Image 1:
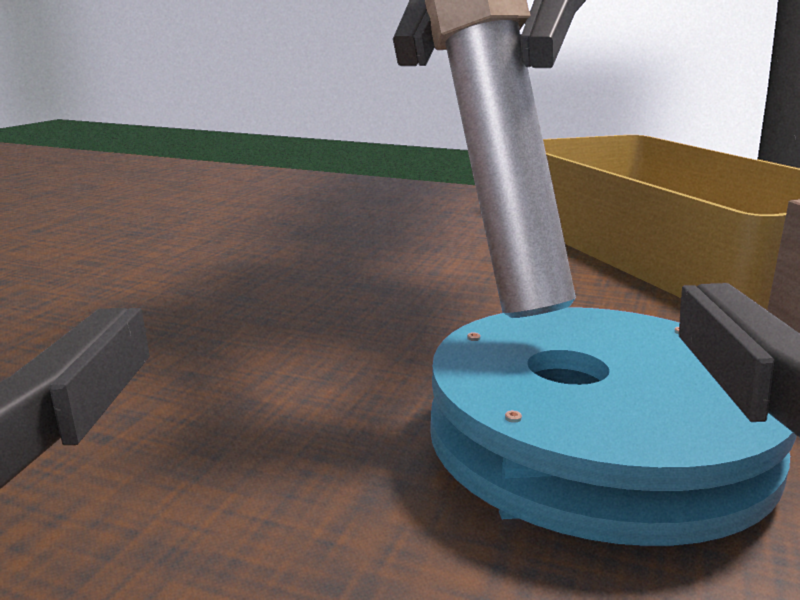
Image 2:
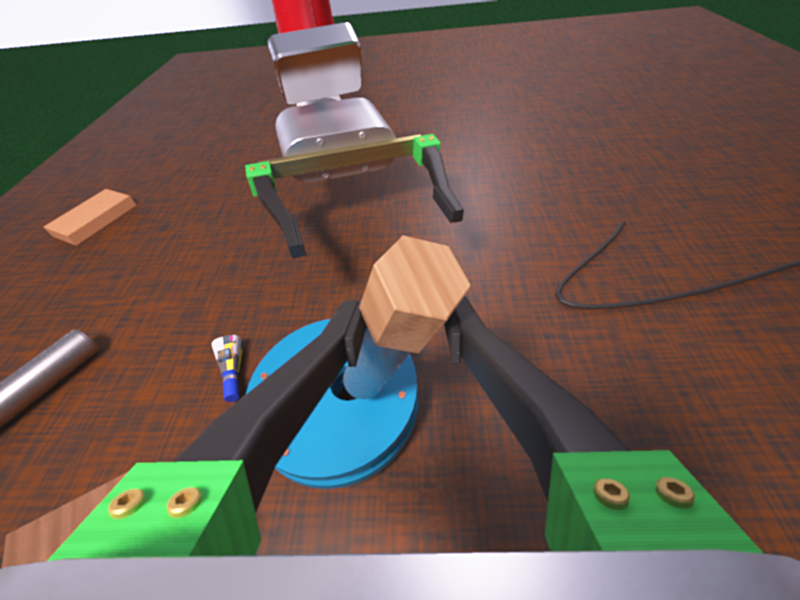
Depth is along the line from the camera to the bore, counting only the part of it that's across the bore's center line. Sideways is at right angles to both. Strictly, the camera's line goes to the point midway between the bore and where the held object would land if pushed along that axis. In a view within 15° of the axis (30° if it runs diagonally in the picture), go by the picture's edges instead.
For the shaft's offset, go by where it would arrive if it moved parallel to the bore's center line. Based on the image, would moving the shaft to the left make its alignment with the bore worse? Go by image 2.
No

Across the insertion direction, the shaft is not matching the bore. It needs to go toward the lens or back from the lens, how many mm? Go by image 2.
Back from the lens, 9 mm.

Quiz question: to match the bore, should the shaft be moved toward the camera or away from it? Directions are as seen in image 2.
Away from it

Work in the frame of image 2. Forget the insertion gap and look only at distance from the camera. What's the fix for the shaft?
Move it away from the camera.

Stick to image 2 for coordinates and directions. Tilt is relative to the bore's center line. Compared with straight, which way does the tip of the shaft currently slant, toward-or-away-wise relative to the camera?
Away from the camera

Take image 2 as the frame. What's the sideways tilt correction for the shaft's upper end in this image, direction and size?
Left, 13°

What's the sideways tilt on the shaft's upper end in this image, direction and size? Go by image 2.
Right, 13°

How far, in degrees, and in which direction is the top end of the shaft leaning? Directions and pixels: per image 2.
13° to the right
